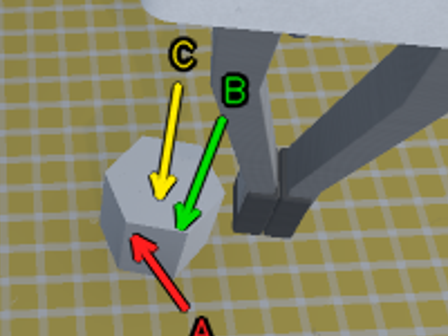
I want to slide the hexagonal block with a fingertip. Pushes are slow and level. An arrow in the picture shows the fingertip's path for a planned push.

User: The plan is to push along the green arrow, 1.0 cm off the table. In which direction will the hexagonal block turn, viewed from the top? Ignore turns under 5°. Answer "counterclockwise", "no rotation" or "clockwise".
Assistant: clockwise

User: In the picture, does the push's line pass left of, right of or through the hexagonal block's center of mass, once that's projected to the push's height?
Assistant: Right of it

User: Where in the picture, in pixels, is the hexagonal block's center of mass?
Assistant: (158, 209)

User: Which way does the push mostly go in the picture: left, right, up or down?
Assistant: down

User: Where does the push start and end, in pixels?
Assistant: From (222, 119) to (181, 226)
